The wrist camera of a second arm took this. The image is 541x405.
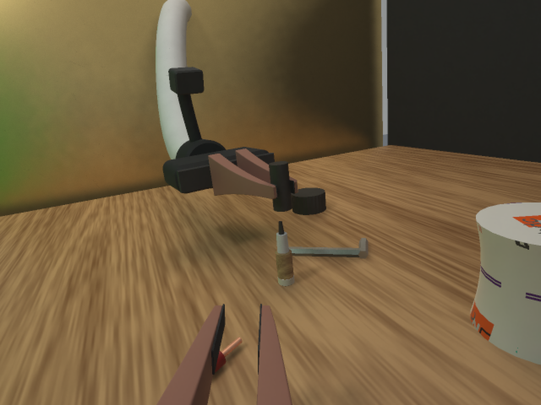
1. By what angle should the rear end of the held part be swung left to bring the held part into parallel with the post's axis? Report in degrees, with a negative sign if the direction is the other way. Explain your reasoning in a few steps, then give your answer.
Leading end at (282, 208)
30 mm back along its center line: (279, 170)
If it were straight, that would be at (279, 170)
The difference has a component of 0.0 px left
At about 1.36 px/mm, that's 0.0 / 1.36 = 0.0 mm
Its rear end leans asin(0.0 / 30) = 0° that way
Final answer: 0
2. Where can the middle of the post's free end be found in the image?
(280, 221)
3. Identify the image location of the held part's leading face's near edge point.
(283, 211)
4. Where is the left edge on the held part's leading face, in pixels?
(273, 209)
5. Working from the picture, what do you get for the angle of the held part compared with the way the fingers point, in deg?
90
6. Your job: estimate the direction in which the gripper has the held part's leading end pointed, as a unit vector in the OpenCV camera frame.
[0.10, 0.95, 0.29]
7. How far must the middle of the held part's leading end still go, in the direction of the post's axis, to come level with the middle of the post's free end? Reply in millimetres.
11.6 mm
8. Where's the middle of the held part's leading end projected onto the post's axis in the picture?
(278, 207)
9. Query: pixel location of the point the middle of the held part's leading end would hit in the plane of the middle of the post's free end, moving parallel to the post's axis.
(284, 223)
